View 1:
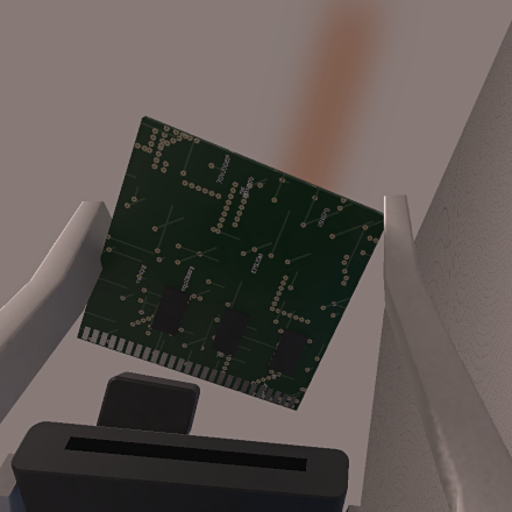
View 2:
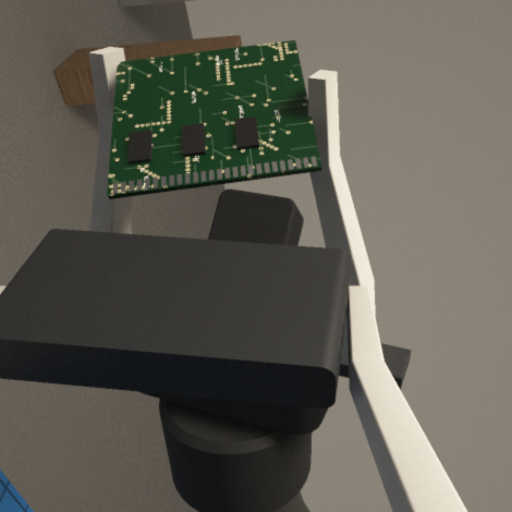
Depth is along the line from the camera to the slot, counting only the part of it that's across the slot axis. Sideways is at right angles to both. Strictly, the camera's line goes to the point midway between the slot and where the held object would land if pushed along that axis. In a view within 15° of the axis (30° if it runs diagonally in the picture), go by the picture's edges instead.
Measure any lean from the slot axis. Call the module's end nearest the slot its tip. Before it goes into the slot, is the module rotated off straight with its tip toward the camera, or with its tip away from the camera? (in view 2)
It's rotated with its tip away from the camera.
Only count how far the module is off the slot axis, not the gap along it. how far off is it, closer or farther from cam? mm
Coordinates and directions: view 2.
closer, 11 mm
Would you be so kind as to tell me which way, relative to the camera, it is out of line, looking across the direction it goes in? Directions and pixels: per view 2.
Toward the camera
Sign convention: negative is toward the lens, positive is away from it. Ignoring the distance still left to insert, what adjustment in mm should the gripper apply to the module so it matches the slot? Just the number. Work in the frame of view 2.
11
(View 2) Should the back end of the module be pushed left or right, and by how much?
Right, 19.2°
